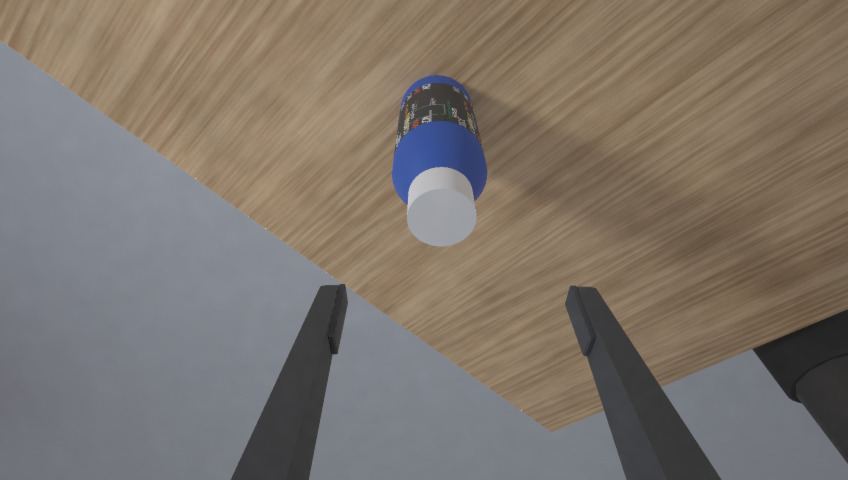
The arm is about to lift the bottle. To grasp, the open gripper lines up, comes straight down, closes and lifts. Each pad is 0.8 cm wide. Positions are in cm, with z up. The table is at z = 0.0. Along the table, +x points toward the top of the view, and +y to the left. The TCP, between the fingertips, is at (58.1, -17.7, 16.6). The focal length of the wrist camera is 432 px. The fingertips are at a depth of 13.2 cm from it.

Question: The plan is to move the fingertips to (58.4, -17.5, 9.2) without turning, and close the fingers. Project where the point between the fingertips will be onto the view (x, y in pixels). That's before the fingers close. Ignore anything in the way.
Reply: (443, 169)

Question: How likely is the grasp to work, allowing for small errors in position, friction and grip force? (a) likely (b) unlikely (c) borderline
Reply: c
